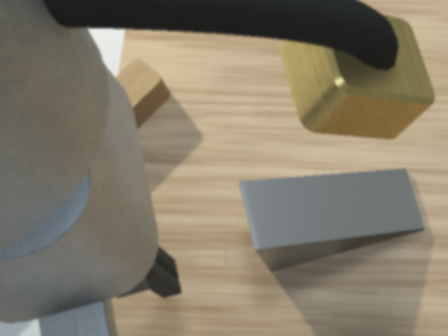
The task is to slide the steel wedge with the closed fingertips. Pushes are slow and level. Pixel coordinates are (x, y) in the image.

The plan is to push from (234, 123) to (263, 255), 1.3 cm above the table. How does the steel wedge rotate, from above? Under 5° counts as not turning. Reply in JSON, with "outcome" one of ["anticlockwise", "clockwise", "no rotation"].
{"outcome": "anticlockwise"}
